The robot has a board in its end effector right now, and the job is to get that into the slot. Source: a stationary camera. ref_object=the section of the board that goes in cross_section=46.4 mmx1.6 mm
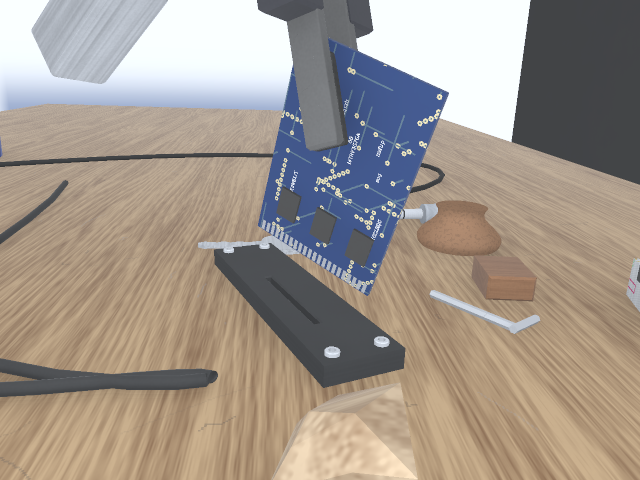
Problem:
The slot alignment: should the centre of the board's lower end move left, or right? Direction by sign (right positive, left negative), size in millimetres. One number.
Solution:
-7
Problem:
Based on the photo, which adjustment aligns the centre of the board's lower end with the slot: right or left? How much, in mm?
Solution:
7 mm left
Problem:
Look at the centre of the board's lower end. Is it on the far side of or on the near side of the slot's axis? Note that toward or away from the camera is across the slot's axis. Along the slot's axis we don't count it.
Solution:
Near side
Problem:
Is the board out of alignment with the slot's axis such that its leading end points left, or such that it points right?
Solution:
Left
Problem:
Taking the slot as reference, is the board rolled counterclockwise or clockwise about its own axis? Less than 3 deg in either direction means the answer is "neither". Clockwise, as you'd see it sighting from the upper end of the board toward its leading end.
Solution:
Counterclockwise
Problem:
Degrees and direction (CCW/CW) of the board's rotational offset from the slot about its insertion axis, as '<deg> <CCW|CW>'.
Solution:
31 CCW
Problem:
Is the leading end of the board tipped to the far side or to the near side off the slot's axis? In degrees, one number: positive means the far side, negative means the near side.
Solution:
+19
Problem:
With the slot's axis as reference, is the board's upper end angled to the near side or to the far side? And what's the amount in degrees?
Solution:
19 deg to the near side
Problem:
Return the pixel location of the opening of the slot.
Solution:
(290, 297)
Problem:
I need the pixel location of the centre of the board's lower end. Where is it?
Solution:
(311, 258)
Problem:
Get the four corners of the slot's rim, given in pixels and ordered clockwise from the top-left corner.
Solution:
(265, 276), (271, 276), (321, 322), (314, 323)
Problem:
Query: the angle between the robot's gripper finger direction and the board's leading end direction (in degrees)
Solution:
41
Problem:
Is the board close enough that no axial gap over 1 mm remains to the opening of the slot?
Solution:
No
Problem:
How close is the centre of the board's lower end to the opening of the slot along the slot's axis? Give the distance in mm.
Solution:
22 mm
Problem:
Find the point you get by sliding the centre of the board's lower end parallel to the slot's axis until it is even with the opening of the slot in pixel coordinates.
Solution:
(309, 319)
